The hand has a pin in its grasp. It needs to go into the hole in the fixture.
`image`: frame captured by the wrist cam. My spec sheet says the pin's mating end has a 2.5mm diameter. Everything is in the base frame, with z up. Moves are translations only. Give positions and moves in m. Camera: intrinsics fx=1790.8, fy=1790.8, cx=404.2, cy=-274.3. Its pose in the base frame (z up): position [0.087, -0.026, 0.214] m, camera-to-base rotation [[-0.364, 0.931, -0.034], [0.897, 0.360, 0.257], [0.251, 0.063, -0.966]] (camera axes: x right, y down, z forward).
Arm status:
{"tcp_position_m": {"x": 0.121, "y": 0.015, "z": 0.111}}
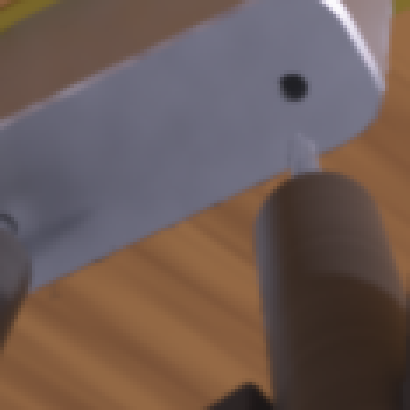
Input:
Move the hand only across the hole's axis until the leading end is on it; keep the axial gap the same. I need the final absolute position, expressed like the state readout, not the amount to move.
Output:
{"x": 0.122, "y": 0.014, "z": 0.110}
